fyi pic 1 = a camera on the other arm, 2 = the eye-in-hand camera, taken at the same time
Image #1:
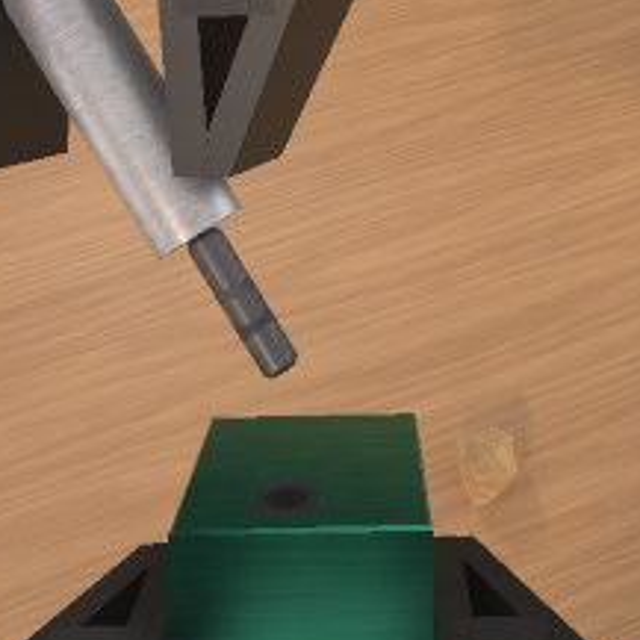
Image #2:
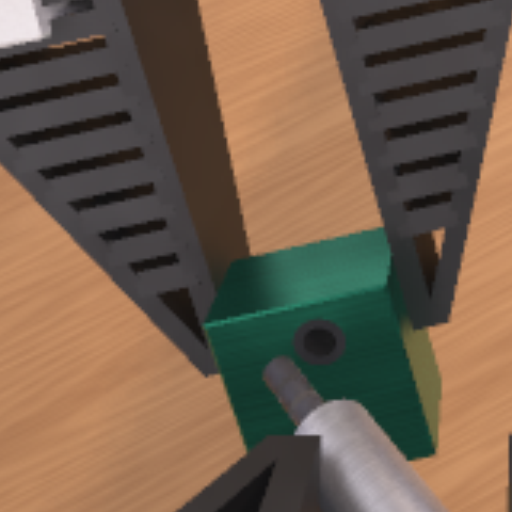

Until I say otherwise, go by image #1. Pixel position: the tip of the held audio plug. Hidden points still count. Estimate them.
[284, 370]
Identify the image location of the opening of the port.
[286, 498]
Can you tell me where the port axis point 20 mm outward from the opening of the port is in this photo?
[282, 291]
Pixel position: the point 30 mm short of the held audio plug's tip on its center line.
[108, 82]
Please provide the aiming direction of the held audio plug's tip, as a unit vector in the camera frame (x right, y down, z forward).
[0.54, 0.84, -0.08]
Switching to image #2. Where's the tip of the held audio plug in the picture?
[276, 368]
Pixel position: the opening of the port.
[319, 342]
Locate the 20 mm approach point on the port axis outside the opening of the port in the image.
[291, 450]
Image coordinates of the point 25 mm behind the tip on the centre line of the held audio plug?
[380, 506]
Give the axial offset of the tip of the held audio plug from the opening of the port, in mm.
15 mm
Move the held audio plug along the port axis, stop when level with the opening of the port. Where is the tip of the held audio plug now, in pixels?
[299, 295]
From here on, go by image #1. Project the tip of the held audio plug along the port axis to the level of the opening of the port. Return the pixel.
[287, 536]
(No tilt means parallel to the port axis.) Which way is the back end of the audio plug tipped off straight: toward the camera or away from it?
The back end is tipped away from the camera.
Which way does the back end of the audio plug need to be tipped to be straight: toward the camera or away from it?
The back end needs to be tipped toward the camera.
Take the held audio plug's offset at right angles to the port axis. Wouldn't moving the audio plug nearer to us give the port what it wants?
No
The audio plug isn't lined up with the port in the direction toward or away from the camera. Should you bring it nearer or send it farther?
Farther
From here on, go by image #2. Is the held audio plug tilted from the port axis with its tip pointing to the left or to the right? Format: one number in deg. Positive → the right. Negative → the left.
-31
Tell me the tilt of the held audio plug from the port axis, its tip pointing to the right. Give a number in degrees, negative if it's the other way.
-31
